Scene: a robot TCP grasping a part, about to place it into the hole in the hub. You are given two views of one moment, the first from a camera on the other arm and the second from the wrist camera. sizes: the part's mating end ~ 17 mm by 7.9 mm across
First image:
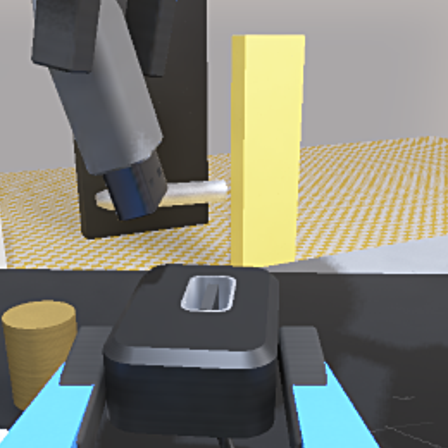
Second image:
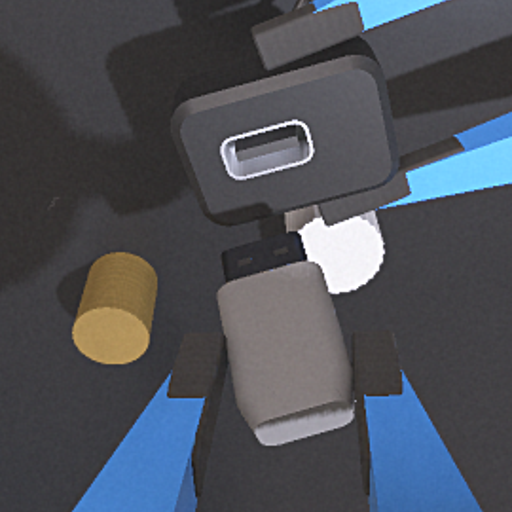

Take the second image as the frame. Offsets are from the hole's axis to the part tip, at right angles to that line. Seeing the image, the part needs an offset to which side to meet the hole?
The right
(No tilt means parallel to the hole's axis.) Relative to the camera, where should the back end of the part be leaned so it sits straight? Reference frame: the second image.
Toward the camera
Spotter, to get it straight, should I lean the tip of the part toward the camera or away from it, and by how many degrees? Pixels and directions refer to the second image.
Away from the camera, 15°
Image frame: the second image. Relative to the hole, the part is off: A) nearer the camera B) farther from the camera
B
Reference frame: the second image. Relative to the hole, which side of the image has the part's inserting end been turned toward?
Left
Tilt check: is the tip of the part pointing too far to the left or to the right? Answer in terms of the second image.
left
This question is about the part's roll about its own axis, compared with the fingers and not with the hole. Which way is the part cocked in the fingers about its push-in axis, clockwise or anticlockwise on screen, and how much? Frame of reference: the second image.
anticlockwise, 9°
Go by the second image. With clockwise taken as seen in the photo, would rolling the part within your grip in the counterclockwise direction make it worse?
Yes
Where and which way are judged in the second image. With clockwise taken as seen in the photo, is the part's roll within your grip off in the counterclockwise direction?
Yes
